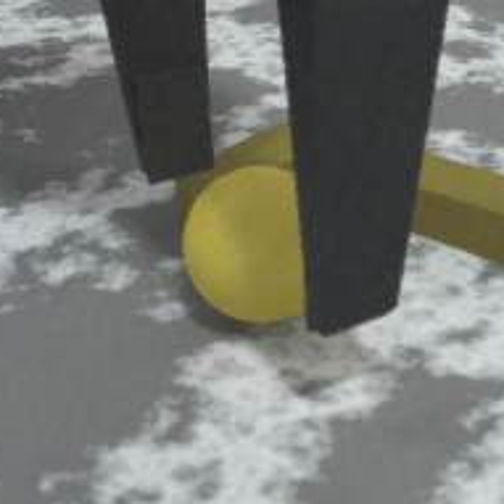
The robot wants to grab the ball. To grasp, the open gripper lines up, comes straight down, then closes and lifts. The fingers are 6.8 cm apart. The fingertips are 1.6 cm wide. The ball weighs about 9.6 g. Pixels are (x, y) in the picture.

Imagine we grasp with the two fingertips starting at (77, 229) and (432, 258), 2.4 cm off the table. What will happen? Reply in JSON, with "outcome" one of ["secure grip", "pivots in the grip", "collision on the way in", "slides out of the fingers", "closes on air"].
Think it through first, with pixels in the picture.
Way in: clear.
The fingers overlap it by 0.5 cm from their tips.
They meet a corner or a slope.
That's too steep for friction to hold.
Answer: {"outcome": "slides out of the fingers"}
